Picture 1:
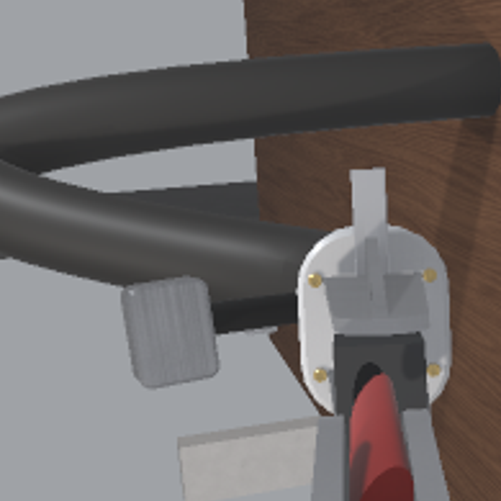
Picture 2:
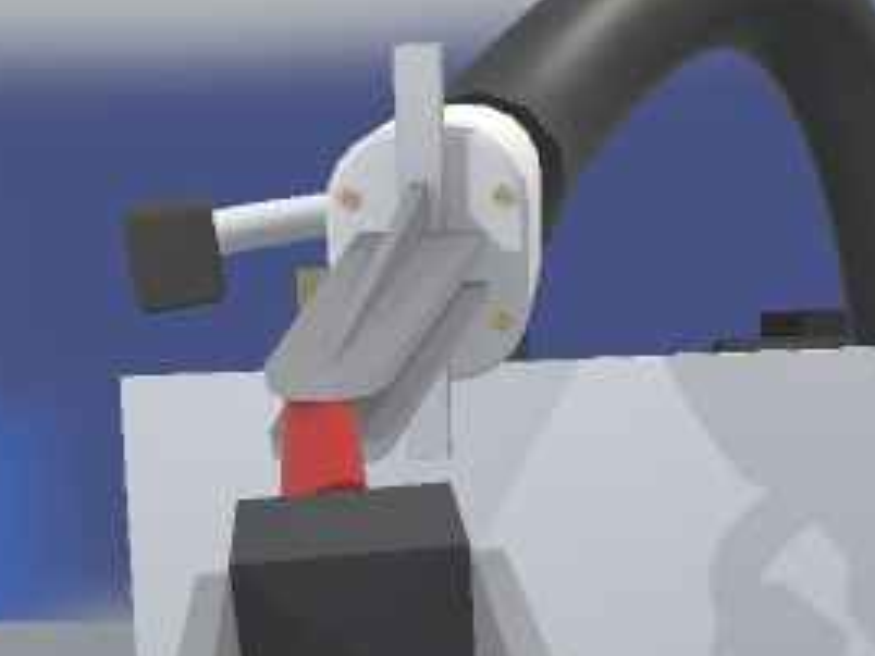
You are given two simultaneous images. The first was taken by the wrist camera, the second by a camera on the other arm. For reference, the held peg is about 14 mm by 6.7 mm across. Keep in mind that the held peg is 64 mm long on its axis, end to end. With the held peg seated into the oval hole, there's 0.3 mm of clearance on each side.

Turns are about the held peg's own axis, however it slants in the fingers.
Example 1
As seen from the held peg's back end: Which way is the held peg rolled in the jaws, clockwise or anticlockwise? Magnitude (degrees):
27.5 degrees clockwise
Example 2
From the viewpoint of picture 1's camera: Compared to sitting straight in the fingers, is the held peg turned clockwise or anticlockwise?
clockwise
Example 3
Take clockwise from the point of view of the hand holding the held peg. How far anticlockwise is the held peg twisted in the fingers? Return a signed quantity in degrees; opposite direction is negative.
-27.5
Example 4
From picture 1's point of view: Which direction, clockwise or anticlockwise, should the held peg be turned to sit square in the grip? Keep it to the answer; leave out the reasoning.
anticlockwise
